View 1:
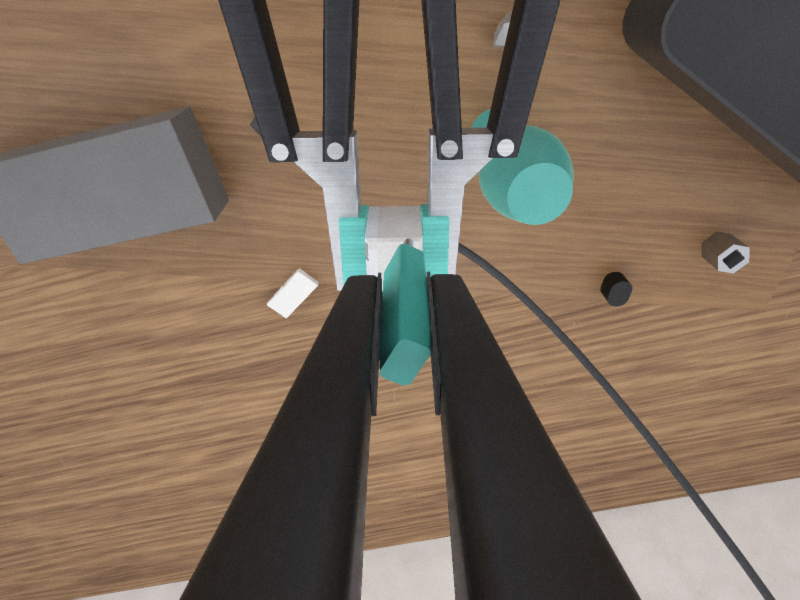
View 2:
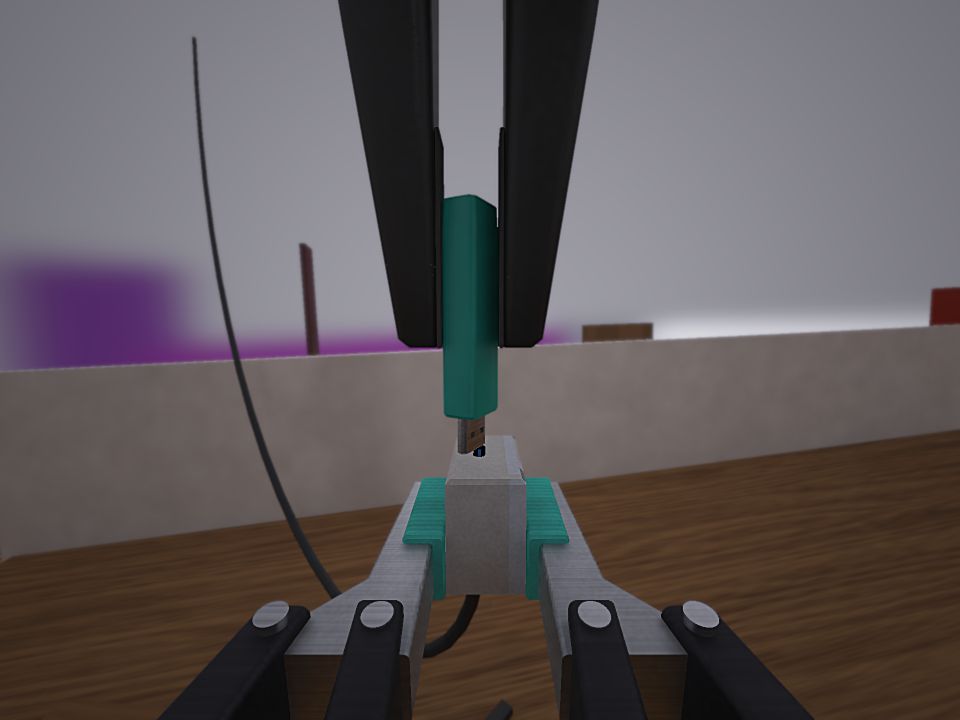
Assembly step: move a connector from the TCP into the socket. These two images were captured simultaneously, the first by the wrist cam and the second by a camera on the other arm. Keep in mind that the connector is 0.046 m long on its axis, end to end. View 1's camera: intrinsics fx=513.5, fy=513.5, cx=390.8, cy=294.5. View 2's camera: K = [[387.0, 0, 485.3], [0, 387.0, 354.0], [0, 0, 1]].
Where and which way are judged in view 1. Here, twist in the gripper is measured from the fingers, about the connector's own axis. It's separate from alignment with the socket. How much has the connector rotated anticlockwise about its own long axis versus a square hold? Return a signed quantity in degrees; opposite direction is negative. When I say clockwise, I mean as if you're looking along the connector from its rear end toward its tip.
-28
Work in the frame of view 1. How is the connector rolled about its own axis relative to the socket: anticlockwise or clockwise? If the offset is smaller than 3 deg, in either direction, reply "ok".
clockwise
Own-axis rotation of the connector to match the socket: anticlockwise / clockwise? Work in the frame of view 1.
anticlockwise
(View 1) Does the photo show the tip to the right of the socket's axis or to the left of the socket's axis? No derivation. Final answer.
right
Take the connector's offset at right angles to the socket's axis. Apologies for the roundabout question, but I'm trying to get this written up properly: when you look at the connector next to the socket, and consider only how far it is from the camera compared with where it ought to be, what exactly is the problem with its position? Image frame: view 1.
It's too close to the camera
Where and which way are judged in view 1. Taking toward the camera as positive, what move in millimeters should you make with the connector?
-17 mm
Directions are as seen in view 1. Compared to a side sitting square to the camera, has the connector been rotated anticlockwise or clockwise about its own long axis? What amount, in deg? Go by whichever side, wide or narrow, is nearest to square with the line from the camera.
28 deg clockwise
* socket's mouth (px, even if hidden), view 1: (400, 293)
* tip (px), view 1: (403, 251)
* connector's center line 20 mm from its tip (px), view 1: (404, 290)
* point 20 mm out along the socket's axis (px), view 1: (400, 333)
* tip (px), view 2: (471, 448)
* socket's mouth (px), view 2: (479, 450)
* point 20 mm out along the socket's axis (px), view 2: (479, 367)
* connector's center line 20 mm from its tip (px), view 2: (471, 345)
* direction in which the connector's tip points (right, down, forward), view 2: [0.00, 1.00, 0.09]
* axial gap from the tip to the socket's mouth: 6 mm
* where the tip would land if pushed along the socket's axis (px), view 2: (471, 479)
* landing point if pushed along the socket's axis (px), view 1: (403, 240)
